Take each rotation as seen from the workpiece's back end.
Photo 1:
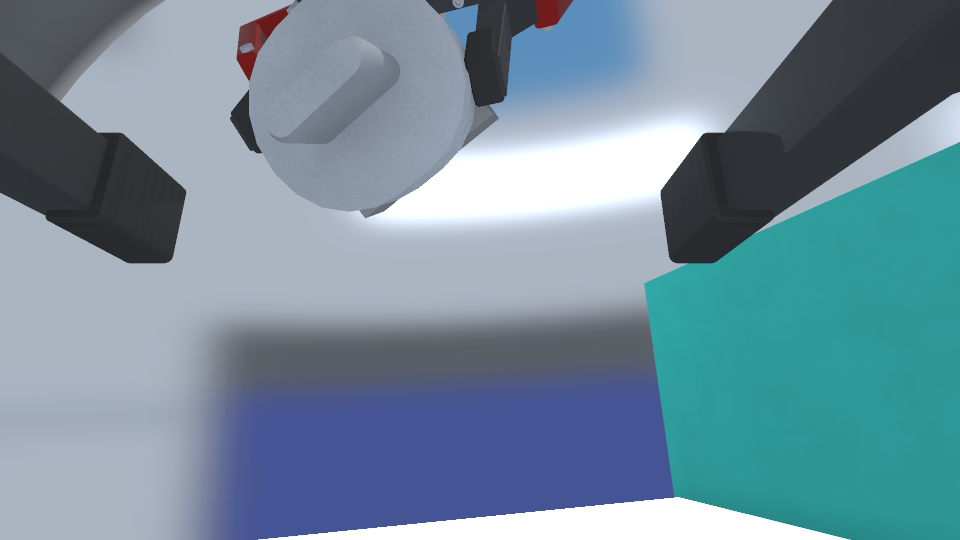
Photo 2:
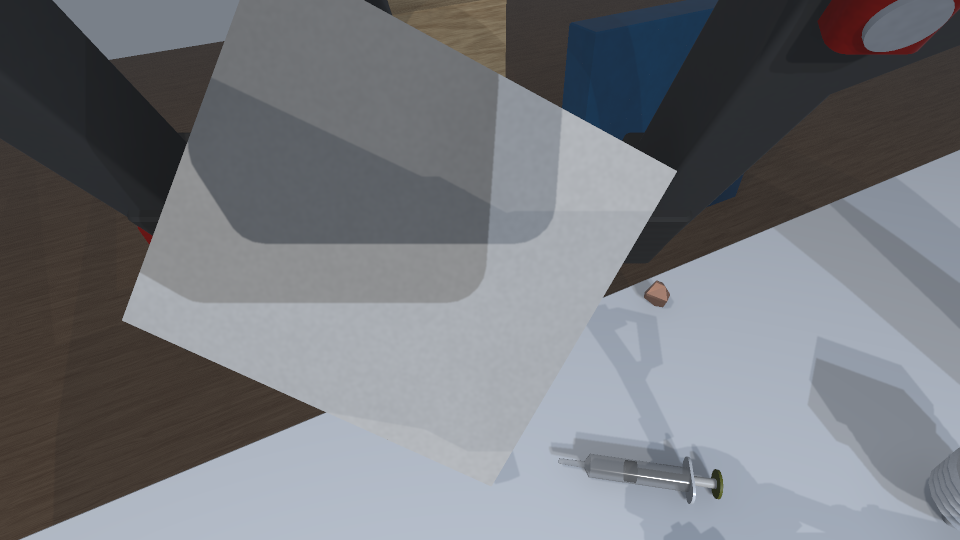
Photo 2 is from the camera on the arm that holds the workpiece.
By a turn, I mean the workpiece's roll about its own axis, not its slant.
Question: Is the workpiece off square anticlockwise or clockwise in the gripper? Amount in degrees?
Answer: Clockwise, 27.0 deg
